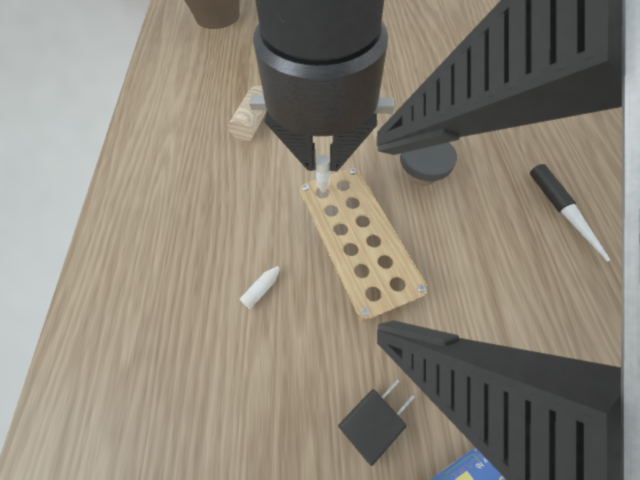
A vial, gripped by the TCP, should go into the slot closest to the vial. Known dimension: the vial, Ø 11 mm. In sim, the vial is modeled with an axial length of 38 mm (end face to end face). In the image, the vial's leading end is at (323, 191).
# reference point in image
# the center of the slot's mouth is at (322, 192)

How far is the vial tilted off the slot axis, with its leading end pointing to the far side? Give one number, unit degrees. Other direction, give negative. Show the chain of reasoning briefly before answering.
Leading end at (323, 191)
30 mm back along its center line: (322, 167)
If it were straight, that would be at (322, 167)
The difference has a component of 0.2 px to the far side
At about 1.01 px/mm, that's 0.2 / 1.01 = 0.2 mm
Its upper end leans asin(0.2 / 30) = 0° that way
Answer: 0

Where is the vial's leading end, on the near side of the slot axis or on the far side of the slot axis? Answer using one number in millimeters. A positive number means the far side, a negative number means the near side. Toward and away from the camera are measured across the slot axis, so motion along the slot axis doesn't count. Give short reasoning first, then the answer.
Leading end at (323, 191), slot at (322, 192)
Gap along the axis ≈ 1.8 mm
Pushed straight in, it lands at (323, 192)
Its miss has a component of 0.1 px to the near side
Scale that way ≈ 0.96 px/mm
Offset = 0.1 / 0.96 = 0.1 mm
Answer: -0.1
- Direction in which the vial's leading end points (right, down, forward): [0.03, 0.49, 0.87]
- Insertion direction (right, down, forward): [0.02, 0.48, 0.88]
